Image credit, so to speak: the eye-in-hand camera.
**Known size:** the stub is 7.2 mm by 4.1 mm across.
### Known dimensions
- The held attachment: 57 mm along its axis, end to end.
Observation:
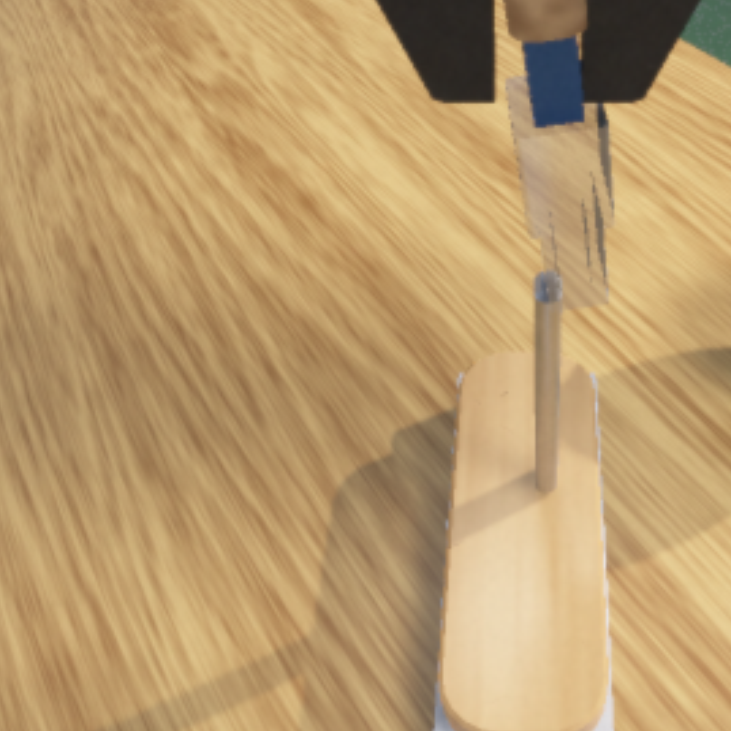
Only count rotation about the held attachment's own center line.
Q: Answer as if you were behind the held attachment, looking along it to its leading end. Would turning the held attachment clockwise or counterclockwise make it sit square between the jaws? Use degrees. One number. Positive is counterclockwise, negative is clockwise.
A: -6
